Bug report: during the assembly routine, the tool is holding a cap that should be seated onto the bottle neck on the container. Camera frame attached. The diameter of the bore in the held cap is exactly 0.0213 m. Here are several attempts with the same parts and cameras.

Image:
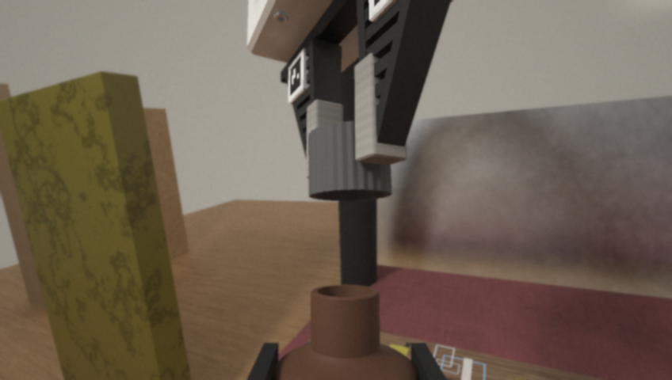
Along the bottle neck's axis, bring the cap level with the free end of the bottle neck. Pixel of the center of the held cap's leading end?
[350, 290]
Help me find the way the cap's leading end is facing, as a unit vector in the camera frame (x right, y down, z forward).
[0.02, 0.99, -0.16]

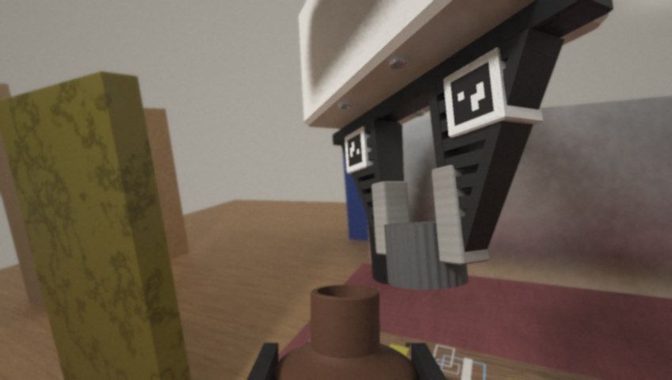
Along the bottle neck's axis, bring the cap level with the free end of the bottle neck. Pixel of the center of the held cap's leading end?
[427, 283]
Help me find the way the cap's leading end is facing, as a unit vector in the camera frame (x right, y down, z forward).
[0.06, 0.99, -0.09]

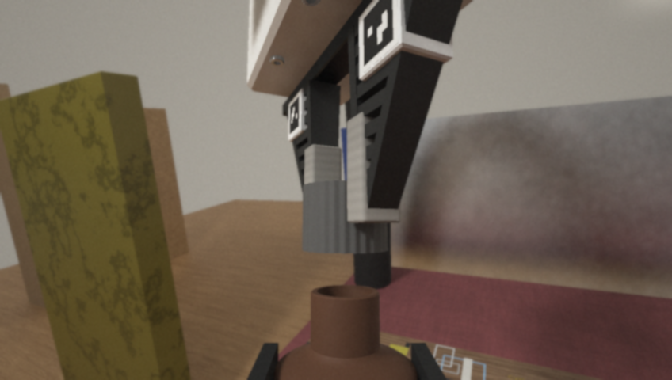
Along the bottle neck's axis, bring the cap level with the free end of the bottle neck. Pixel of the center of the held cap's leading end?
[344, 290]
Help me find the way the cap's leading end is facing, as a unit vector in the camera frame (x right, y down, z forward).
[0.00, 0.99, -0.11]
